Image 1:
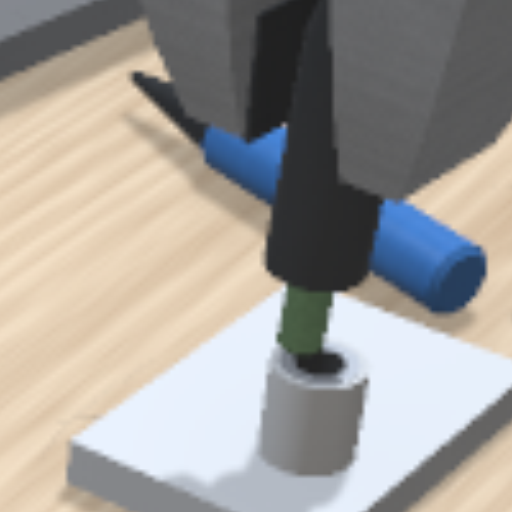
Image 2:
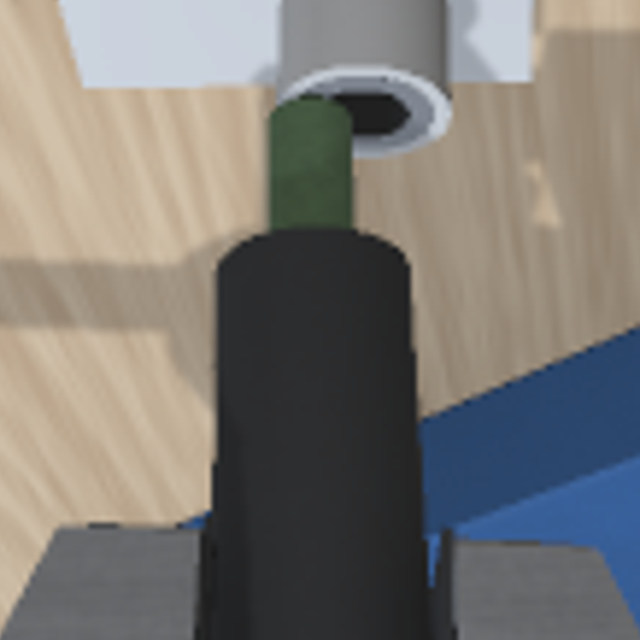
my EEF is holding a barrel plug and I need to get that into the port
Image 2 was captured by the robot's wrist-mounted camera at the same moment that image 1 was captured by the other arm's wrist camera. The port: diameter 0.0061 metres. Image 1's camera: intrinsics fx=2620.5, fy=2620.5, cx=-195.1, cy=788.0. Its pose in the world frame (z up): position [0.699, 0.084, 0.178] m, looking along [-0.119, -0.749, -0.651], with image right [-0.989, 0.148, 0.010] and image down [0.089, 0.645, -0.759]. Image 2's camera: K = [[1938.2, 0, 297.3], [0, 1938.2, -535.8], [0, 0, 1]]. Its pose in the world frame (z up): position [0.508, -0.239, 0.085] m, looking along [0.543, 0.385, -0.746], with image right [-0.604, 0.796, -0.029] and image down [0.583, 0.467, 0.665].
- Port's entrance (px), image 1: (320, 362)
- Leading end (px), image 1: (299, 347)
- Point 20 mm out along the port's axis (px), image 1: (345, 206)
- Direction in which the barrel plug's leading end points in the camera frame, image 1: [-0.04, 0.74, 0.67]
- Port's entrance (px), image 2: (363, 113)
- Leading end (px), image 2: (309, 109)
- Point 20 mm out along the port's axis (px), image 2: (362, 427)
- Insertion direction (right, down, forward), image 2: [0.03, -0.67, 0.75]
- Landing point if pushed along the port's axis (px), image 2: (309, 106)
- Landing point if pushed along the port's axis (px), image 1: (298, 348)
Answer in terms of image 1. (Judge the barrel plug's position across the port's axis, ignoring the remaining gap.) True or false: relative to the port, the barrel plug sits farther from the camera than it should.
True
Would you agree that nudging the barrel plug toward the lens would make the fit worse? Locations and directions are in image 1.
No
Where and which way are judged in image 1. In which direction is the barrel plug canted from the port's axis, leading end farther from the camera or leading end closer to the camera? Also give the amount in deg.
Farther, 1°
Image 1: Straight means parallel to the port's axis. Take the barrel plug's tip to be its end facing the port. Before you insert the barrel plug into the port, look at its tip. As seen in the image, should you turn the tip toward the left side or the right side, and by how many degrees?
The right side, 2 degrees
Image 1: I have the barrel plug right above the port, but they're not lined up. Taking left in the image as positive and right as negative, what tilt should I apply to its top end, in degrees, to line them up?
2°
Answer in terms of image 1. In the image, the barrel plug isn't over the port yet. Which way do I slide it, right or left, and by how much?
Right, 2.7 mm
